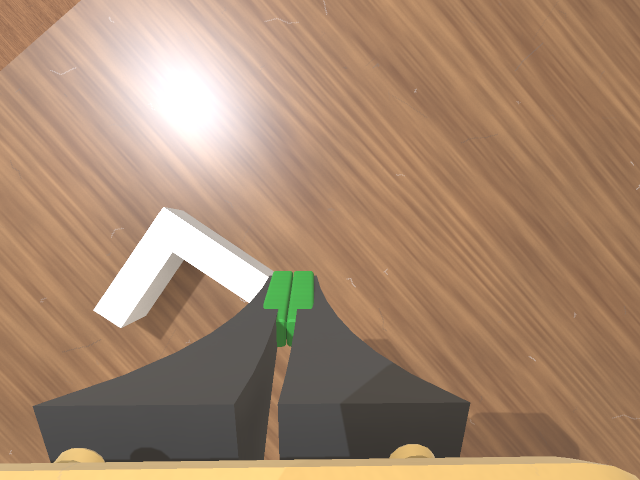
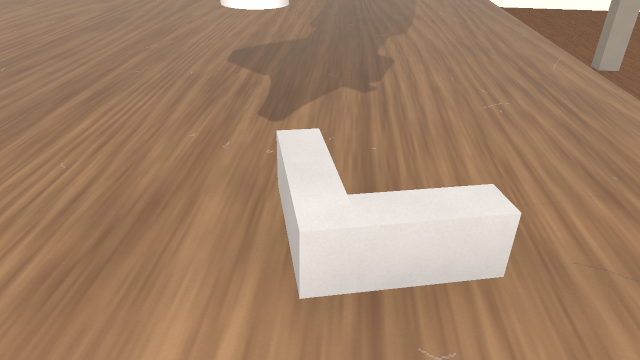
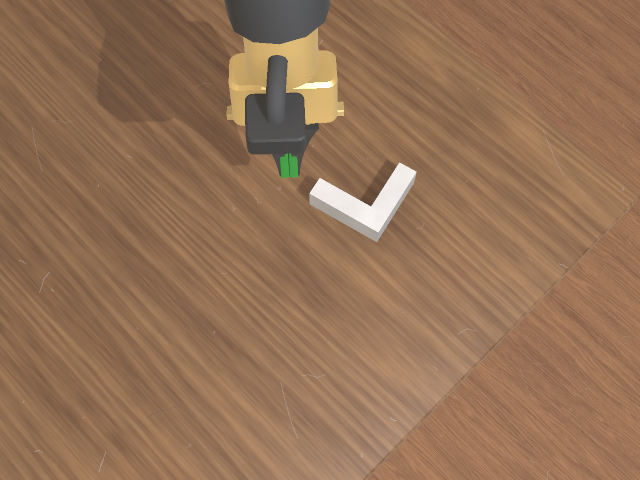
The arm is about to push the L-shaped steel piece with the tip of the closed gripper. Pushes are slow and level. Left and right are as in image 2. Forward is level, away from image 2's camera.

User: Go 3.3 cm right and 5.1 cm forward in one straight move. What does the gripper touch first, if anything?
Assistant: Nothing
